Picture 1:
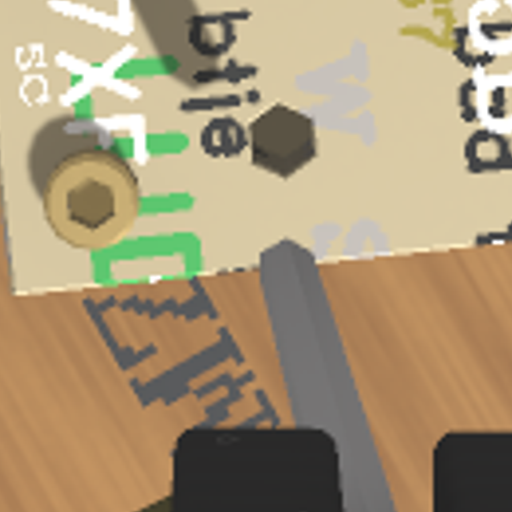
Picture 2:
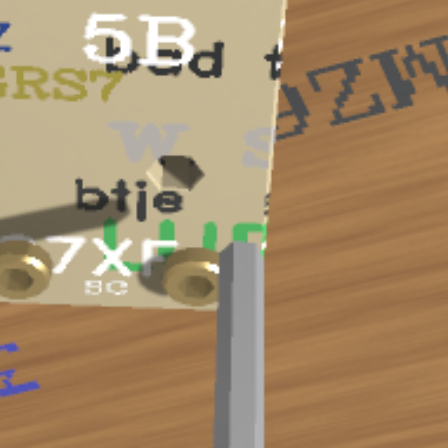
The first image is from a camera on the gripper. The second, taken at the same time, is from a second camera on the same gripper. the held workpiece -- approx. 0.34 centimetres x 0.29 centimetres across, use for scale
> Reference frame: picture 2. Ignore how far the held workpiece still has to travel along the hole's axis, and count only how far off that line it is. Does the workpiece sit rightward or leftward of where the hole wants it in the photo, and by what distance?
Rightward, 5.3 mm
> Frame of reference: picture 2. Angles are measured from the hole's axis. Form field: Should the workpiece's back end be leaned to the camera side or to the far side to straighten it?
The back end should be leaned 4° to the far side.
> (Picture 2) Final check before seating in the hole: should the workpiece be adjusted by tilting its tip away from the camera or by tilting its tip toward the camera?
It should be adjusted by tilting its tip 4° toward the camera.
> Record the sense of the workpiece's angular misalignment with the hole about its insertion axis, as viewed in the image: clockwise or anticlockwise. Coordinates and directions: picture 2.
clockwise
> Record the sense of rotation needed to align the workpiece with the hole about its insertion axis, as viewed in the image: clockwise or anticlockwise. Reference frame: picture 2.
anticlockwise
